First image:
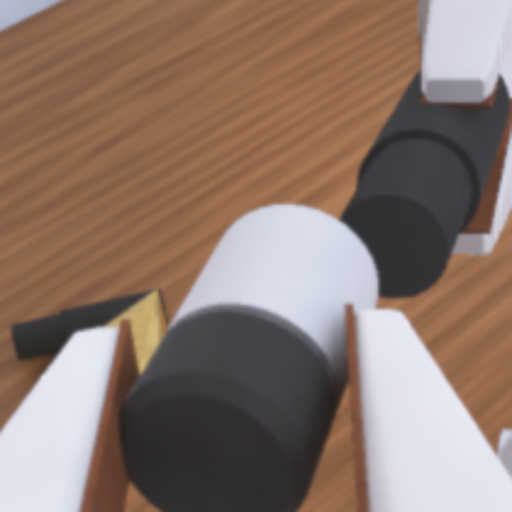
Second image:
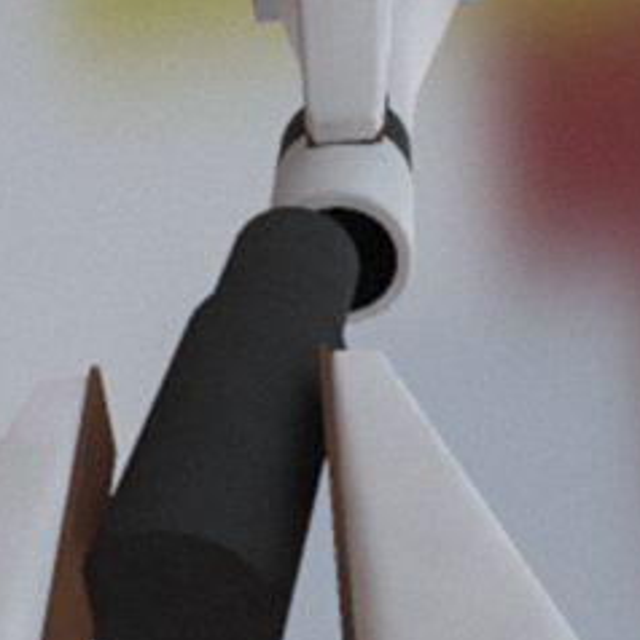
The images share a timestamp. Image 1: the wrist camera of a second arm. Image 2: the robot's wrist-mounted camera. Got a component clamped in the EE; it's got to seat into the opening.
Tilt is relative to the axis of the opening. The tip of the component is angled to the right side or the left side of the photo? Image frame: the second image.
It is angled to the right side.

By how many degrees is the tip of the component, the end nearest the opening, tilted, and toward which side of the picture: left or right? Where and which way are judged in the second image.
5.6° to the right

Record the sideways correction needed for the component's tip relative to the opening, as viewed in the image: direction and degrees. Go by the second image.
Left, 5.6°

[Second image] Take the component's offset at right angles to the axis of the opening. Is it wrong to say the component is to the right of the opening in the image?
Yes

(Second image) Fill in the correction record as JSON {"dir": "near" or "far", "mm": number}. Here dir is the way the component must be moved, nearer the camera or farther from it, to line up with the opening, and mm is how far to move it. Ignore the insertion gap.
{"dir": "far", "mm": 6}

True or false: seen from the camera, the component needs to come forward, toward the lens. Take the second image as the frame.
False

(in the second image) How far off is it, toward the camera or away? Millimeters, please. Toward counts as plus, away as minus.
+6 mm
